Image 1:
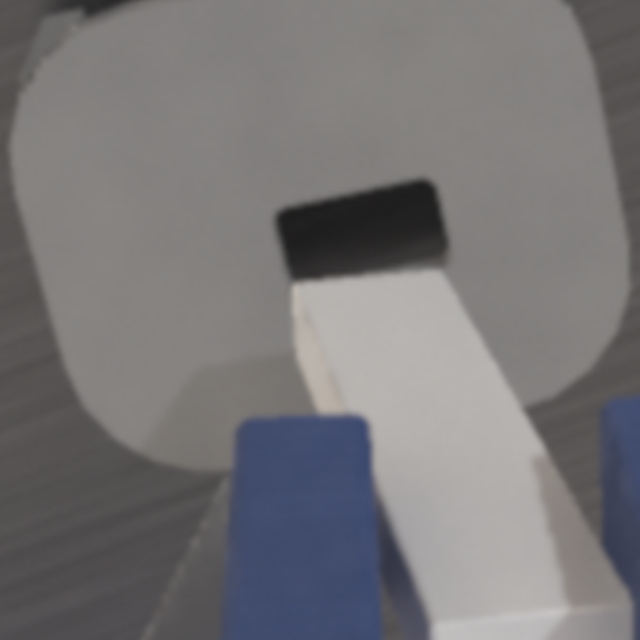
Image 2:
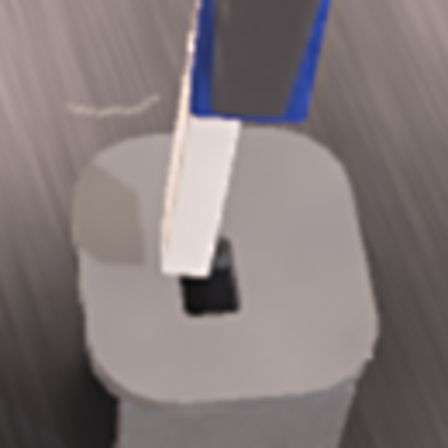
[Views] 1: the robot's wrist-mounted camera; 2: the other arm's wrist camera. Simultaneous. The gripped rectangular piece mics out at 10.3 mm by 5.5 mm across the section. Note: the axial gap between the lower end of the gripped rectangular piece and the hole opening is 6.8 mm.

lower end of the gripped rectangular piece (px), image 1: (369, 314)
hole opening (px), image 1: (362, 238)
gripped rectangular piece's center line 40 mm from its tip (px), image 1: (481, 549)
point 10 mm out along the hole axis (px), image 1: (365, 287)
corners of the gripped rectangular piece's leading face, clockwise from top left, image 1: (291, 283), (442, 268), (445, 344), (296, 359)
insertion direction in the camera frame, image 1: [-0.03, -0.38, 0.92]
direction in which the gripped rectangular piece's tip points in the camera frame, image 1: [-0.17, -0.35, 0.92]
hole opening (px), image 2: (207, 276)
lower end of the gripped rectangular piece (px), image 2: (186, 236)
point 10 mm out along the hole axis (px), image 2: (216, 217)
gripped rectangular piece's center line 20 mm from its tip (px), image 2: (207, 125)
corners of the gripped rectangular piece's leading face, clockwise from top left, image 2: (166, 196), (212, 199), (207, 277), (160, 273)
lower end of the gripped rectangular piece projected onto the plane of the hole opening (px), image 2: (181, 275)
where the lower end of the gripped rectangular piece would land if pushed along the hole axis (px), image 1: (367, 280)
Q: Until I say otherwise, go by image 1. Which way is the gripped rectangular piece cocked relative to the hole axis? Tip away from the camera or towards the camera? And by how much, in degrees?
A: away, 1°
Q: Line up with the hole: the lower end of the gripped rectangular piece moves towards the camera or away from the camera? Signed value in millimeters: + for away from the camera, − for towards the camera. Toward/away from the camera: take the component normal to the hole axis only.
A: -3.1
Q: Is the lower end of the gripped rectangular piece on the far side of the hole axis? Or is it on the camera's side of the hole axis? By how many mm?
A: far side, 3.1 mm
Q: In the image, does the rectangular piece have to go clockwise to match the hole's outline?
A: No.
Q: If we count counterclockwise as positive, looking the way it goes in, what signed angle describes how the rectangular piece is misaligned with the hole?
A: -10°
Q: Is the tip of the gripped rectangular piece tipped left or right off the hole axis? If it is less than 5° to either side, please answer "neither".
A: left
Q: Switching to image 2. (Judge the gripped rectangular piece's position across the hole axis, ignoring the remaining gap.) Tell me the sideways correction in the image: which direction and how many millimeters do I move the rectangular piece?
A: Right, 3.1 mm
